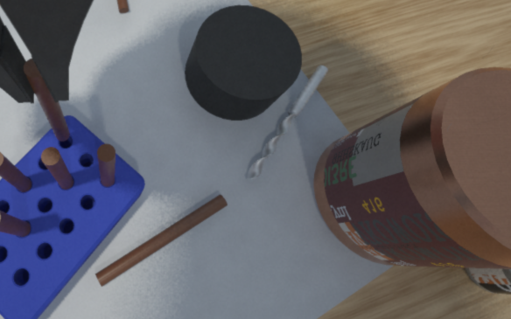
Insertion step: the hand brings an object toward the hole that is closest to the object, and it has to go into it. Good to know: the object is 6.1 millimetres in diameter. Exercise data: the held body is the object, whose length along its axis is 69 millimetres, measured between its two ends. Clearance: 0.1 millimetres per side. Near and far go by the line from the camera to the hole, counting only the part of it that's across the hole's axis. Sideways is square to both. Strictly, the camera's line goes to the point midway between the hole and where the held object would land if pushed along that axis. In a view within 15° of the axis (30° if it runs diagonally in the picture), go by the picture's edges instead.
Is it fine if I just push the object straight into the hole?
Yes. It's lined up and straight, so slide it straight in.
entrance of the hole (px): (65, 141)
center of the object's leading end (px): (62, 134)
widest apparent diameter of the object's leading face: 14 px
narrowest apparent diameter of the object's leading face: 13 px
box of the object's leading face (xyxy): [55, 127, 69, 141]
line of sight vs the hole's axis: 16.3°
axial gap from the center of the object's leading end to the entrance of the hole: 12.1 mm
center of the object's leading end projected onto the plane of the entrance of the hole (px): (65, 141)
